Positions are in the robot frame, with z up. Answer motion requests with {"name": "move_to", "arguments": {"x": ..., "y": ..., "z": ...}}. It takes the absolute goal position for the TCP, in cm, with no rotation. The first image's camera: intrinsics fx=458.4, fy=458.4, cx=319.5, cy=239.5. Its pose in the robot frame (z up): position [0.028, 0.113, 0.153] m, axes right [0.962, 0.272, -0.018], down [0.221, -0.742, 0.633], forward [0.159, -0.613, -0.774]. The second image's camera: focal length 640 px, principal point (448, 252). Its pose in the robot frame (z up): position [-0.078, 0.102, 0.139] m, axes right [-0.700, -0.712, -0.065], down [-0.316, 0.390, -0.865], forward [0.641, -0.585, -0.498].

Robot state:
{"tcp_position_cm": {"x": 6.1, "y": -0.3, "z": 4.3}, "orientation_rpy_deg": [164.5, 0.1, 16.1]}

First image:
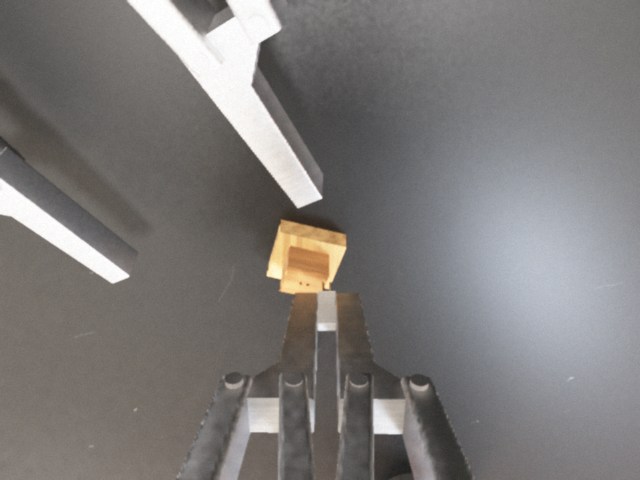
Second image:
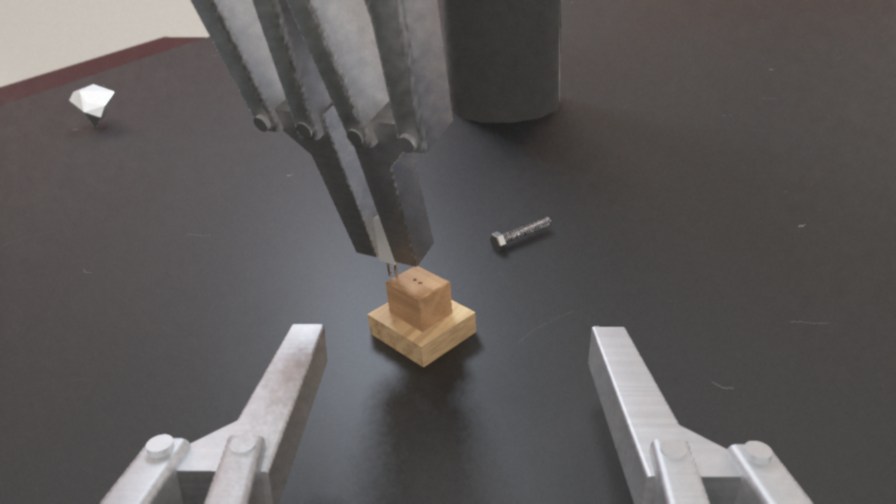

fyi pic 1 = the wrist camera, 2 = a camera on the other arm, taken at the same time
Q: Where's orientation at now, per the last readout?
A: [164.5, 0.1, 16.1]

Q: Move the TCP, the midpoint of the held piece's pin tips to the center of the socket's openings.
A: {"name": "move_to", "arguments": {"x": 5.3, "y": -0.6, "z": 4.3}}
